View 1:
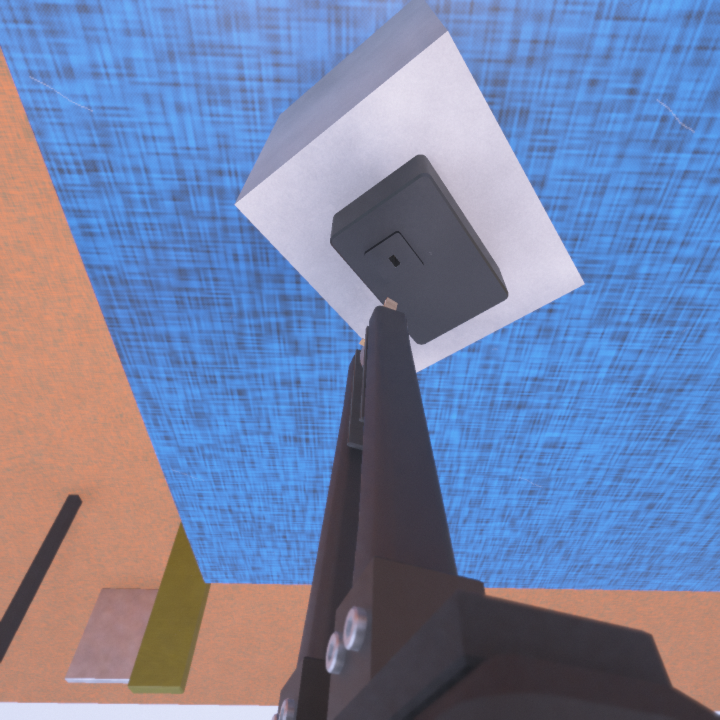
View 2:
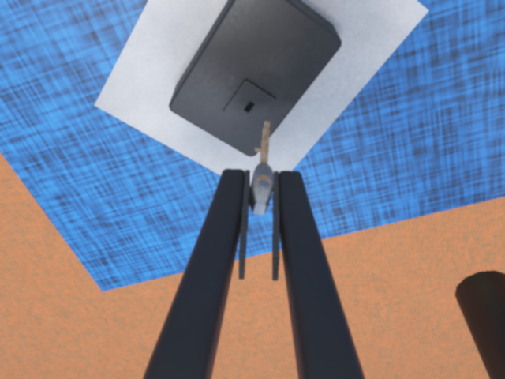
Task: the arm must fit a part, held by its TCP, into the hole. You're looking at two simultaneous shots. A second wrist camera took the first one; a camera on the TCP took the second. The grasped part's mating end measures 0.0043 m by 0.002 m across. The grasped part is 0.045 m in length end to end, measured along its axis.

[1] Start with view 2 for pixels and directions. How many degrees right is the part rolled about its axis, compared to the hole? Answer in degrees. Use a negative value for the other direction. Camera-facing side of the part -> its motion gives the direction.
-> -25
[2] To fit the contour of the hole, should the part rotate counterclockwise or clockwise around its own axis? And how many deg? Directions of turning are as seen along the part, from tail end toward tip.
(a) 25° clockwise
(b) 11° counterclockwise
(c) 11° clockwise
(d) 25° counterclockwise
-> a
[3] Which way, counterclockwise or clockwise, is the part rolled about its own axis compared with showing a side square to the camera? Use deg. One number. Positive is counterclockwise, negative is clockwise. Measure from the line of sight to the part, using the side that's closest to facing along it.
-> -7
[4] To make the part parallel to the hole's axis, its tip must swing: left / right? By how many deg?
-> left, 4°
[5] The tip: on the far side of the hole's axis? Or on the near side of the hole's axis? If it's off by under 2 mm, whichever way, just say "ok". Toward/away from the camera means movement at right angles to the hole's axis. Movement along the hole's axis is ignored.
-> ok
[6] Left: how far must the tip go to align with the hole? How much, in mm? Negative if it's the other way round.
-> 7
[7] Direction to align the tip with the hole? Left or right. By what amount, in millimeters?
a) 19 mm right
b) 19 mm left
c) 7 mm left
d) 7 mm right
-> c
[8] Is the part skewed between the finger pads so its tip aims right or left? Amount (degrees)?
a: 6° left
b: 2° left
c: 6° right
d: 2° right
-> d
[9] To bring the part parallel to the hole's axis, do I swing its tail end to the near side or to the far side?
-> near side
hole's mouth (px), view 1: [394, 261]
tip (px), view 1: [391, 302]
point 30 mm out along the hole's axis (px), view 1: [397, 305]
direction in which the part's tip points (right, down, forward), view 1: [0.14, -0.54, 0.83]
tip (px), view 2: [266, 125]
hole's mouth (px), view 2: [249, 107]
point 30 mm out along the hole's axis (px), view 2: [248, 141]
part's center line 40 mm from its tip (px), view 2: [260, 198]
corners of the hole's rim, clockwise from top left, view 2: [250, 100], [255, 104], [248, 113], [243, 109]
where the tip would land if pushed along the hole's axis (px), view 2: [265, 105]
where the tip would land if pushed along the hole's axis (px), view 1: [389, 276]
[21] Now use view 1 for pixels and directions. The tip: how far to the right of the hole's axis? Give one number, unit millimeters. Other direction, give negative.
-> -2
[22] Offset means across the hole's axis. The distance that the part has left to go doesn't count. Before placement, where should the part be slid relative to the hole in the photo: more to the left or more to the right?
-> It should be slid more to the right.
